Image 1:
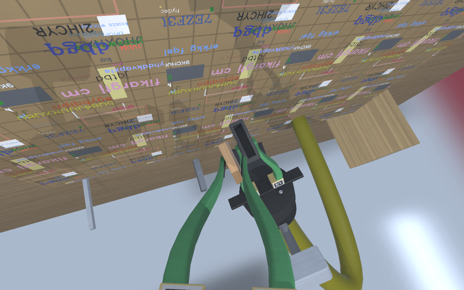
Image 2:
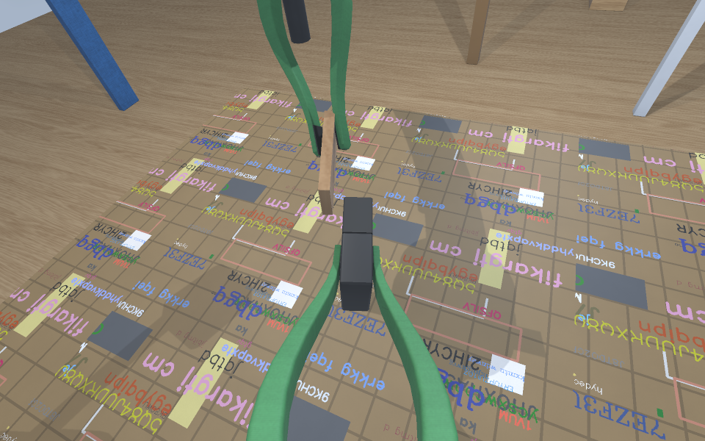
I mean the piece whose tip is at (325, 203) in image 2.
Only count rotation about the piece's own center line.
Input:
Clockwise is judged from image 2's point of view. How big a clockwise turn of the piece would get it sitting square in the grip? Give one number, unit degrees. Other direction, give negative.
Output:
-28.7
